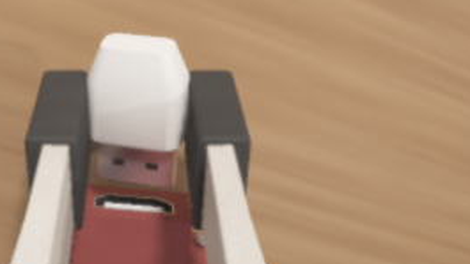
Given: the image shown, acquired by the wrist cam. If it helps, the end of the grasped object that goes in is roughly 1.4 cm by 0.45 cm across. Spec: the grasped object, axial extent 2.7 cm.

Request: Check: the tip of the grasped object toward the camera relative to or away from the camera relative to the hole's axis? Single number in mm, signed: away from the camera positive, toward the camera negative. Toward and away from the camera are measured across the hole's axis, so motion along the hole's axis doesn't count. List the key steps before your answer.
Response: Tip at (138, 177), hole at (133, 203)
Gap along the axis ≈ 6.4 mm
Pushed straight in, it lands at (134, 207)
Its miss has a component of 4.0 px toward the camera
Scale that way ≈ 2.52 px/mm
Offset = 4.0 / 2.52 = 1.6 mm
Answer: -1.6
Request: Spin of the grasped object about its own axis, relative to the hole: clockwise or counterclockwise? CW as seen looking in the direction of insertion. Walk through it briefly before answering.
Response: Across its tip, its midline runs from (101, 171) to (175, 182)
Matched to the hole, that would run from (100, 177) to (175, 177)
So it's rolled about 15° clockwise
Answer: Clockwise
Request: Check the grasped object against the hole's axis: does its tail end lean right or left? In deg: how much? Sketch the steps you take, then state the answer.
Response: Tip at (138, 177)
20 mm back along its center line: (138, 80)
If it were straight, that would be at (150, 74)
The difference has a component of 11.5 px left
At about 5.81 px/mm, that's 11.5 / 5.81 = 2.0 mm
Its tail end leans asin(2.0 / 20) = 6° that way, so its tip points right
Answer: Left, 6°
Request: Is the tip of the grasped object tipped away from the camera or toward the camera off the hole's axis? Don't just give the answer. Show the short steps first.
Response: If it were straight, the grasped object would be seen about 64° from end-on
It's seen about 56° from end-on
Its tail end leans 64 - 56 = 8° toward the camera, so its tip points away from the camera
Answer: Away
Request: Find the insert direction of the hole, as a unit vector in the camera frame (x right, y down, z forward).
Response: [-0.11, 0.92, 0.37]
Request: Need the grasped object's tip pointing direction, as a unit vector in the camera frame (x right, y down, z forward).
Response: [0.00, 0.87, 0.49]
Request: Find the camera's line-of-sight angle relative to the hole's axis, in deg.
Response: 61°
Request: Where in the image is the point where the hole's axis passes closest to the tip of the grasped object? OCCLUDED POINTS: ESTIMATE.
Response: (137, 173)
